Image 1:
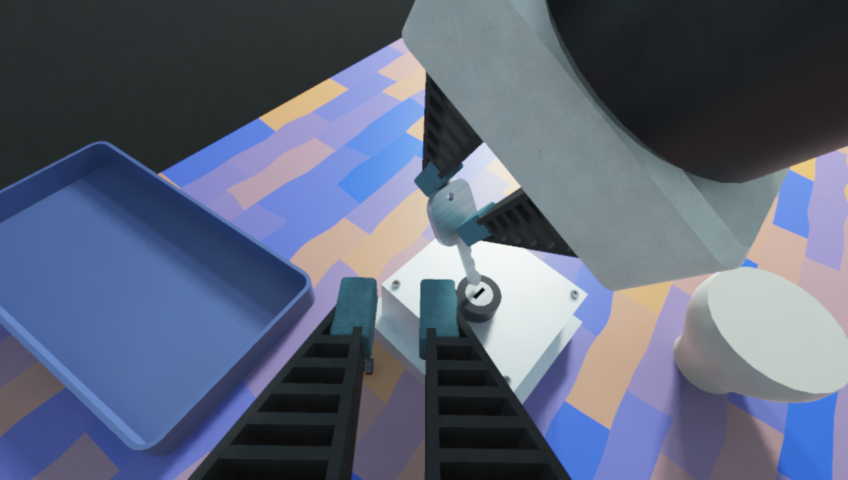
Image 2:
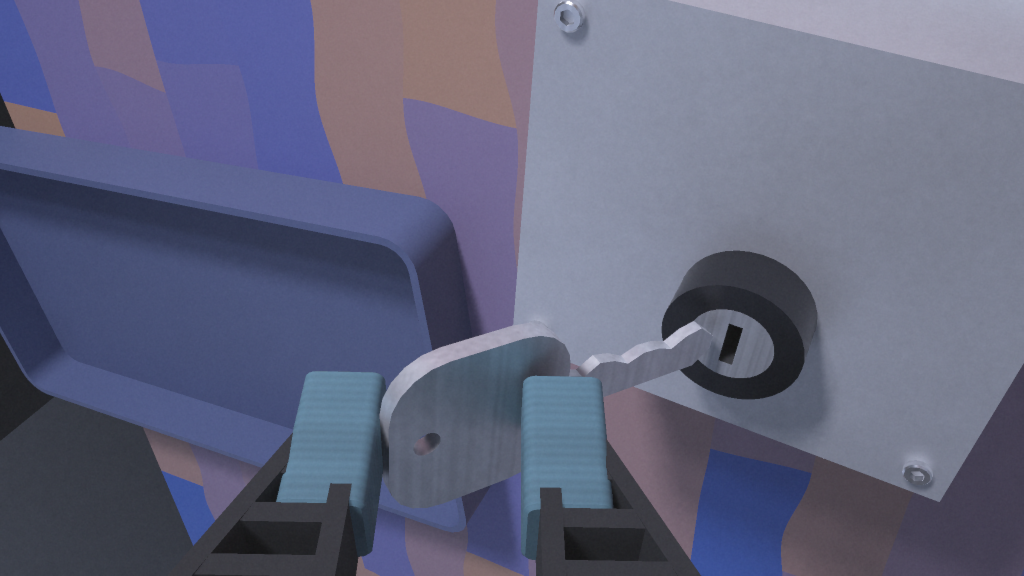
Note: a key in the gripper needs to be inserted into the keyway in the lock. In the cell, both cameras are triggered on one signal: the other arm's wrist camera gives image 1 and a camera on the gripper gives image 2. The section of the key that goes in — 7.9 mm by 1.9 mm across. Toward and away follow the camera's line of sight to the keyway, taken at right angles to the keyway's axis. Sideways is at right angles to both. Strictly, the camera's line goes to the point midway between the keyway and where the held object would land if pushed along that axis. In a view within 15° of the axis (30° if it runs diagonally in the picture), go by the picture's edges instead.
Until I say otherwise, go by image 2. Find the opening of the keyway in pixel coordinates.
(730, 344)
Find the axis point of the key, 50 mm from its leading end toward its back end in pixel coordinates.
(420, 437)
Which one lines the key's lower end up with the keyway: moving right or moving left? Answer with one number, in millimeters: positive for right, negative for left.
3.7
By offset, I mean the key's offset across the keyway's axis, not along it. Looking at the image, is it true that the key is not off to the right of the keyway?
Yes
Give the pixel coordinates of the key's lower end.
(707, 337)
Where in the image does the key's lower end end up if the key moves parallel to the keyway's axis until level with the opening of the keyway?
(711, 329)
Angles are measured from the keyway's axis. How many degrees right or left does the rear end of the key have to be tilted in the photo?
35° right.
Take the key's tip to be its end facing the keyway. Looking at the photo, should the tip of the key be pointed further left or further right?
It should be pointed further left.
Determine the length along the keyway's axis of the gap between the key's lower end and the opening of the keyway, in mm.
2.3 mm
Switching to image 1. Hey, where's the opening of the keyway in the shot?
(479, 293)
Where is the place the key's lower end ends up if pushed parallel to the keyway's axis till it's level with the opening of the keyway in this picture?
(475, 286)
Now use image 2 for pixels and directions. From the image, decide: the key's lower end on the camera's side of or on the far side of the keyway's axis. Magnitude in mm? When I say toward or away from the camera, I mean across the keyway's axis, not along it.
camera's side, 1.4 mm
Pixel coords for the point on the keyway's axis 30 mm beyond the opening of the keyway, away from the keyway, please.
(672, 477)
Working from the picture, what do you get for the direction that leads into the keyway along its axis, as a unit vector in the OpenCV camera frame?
[0.44, -0.56, 0.70]
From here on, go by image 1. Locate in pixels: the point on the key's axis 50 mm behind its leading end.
(448, 196)
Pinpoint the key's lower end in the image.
(476, 284)
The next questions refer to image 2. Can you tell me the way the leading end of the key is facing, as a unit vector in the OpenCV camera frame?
[0.87, -0.24, 0.43]
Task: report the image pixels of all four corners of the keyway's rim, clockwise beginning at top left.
(729, 323), (743, 328), (731, 364), (718, 360)
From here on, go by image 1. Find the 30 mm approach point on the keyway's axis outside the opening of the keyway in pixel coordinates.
(492, 260)
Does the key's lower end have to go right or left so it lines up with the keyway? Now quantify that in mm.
right, 2.7 mm
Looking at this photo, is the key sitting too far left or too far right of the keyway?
It's sitting too far left.
